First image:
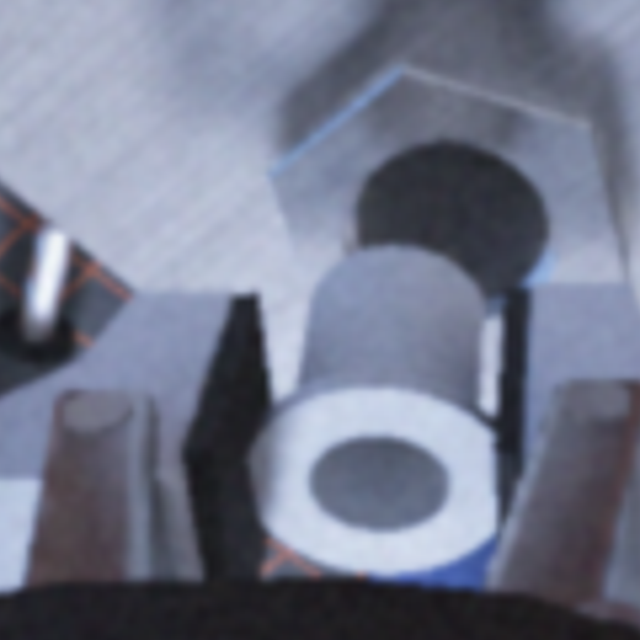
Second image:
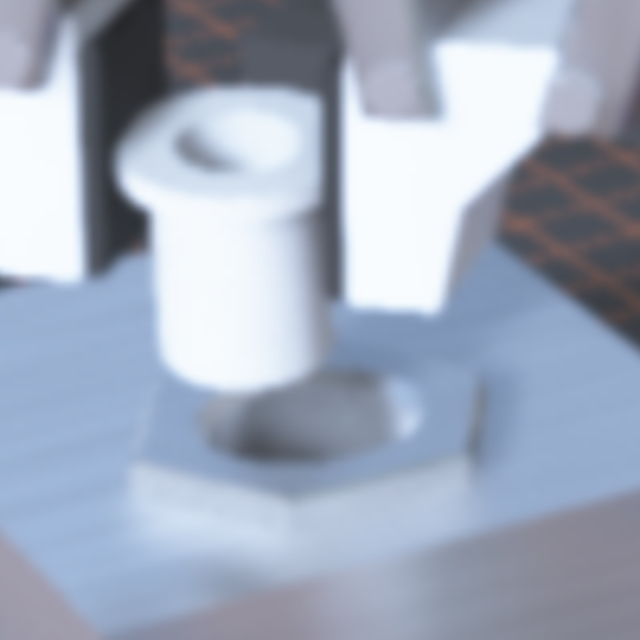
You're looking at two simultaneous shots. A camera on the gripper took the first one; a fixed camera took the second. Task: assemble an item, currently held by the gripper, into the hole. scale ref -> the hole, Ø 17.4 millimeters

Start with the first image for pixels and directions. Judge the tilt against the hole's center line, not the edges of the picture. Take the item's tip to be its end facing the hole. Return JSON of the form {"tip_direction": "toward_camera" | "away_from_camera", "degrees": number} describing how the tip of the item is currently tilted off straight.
{"tip_direction": "toward_camera", "degrees": 4}
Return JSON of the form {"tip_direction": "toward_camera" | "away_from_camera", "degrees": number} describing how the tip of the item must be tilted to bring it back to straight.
{"tip_direction": "away_from_camera", "degrees": 4}
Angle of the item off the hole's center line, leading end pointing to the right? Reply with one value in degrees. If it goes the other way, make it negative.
-5
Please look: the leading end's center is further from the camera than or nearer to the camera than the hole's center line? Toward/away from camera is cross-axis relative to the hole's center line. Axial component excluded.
Further
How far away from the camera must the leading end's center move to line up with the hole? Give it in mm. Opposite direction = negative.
-3.7
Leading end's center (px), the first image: x=397, y=314
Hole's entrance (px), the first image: x=450, y=233
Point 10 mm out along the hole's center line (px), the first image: x=436, y=301
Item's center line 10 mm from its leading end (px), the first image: x=388, y=397
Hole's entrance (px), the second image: x=308, y=415
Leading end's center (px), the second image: x=248, y=343
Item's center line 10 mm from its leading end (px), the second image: x=242, y=240
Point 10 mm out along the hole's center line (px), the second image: x=298, y=309
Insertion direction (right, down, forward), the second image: [0.08, 0.88, 0.46]
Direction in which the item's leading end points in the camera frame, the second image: [0.04, 0.84, 0.54]
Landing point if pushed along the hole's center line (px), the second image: x=256, y=427
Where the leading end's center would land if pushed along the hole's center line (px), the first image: x=409, y=259
